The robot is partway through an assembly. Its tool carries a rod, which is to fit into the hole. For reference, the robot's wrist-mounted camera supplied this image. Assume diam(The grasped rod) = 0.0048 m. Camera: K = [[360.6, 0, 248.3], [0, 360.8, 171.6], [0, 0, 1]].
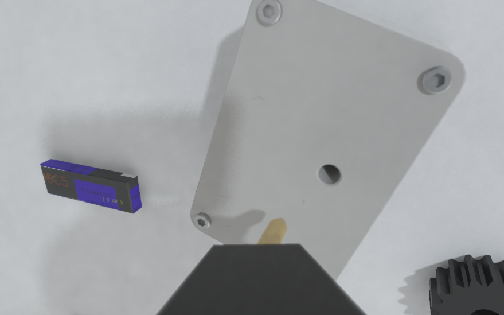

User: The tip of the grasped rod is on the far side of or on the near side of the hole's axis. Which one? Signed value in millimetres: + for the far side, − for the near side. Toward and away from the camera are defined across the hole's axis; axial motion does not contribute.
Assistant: 12

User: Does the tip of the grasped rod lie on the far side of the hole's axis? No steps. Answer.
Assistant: Yes

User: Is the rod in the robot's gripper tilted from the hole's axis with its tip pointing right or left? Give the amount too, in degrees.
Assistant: Left, 1 degree
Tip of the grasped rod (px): (281, 221)
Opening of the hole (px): (328, 175)
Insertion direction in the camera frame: [0.37, -0.40, 0.84]
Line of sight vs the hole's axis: 26 degrees
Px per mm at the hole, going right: 3.9
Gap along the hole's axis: 12 mm
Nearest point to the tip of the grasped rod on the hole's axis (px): (319, 195)
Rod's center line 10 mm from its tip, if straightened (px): (268, 243)
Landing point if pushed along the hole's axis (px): (293, 200)
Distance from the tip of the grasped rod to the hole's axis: 13 mm
